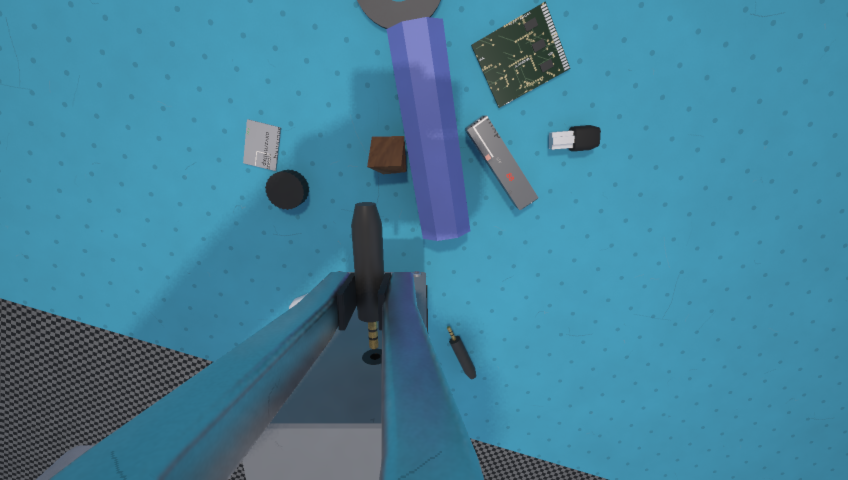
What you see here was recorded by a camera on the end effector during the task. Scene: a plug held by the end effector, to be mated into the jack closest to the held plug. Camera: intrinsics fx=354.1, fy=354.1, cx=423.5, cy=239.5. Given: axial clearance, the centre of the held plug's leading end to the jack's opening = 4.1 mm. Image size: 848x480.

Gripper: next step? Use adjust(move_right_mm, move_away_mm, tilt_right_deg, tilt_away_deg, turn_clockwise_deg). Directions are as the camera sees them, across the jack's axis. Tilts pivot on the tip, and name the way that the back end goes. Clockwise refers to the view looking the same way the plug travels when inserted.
adjust(0.3, -0.1, 0, 0, 0)

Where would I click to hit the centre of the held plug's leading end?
(373, 347)

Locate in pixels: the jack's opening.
(375, 356)

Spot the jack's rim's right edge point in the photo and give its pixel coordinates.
(380, 356)

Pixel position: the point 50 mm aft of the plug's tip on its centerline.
(366, 221)

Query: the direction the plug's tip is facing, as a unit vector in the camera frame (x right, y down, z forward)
[0.01, 0.95, 0.31]

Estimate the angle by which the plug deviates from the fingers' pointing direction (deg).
84°

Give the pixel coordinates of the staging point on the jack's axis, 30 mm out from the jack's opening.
(371, 285)

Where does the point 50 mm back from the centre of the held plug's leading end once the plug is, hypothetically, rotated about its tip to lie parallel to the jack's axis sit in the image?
(367, 221)

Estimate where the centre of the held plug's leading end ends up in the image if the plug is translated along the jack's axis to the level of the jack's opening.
(374, 356)

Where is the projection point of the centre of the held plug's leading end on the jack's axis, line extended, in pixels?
(374, 347)
